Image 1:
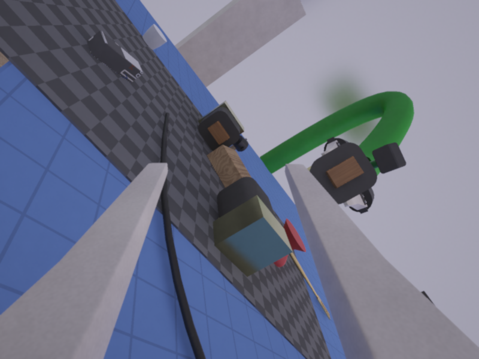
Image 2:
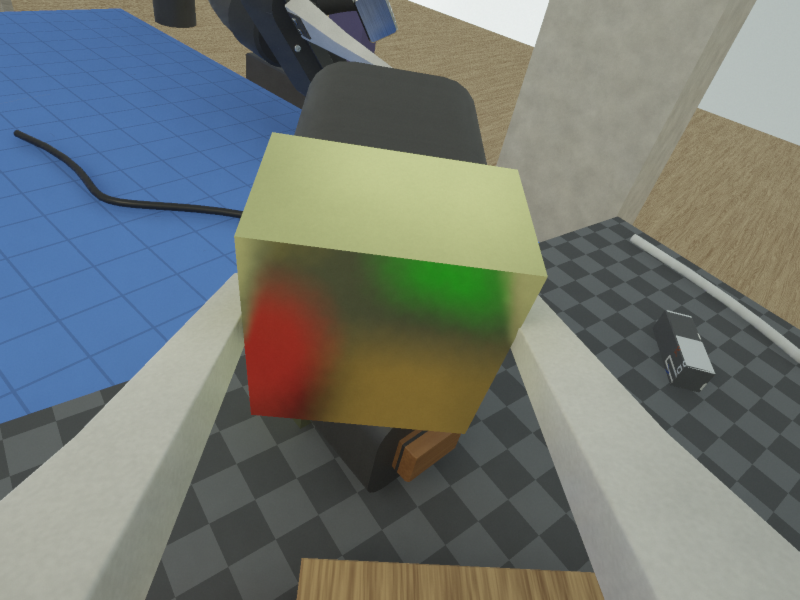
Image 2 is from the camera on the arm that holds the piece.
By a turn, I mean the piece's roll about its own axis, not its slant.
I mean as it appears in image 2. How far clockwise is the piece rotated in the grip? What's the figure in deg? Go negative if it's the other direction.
7
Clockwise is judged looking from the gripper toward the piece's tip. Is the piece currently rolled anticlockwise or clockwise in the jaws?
Clockwise
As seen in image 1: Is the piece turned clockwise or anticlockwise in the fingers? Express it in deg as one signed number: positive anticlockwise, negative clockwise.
7
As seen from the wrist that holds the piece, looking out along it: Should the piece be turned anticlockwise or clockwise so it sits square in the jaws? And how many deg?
Anticlockwise, 7°
